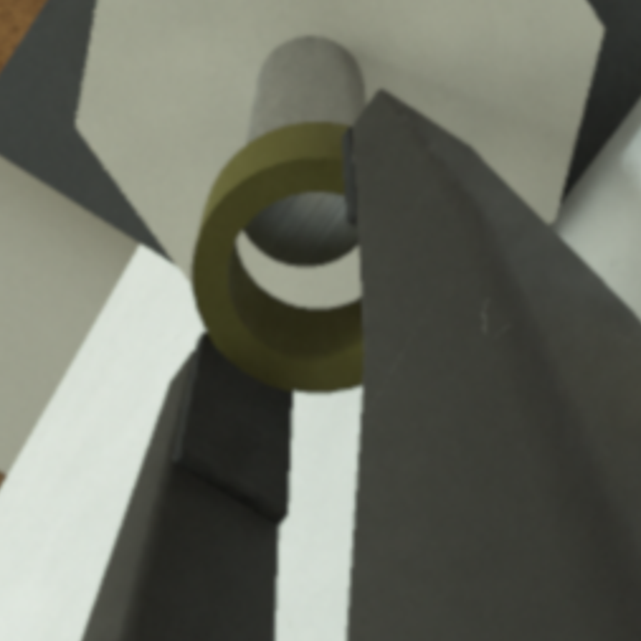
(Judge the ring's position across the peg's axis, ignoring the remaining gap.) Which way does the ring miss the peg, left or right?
right

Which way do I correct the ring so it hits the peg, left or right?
left

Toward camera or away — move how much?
1.1 mm toward the camera.
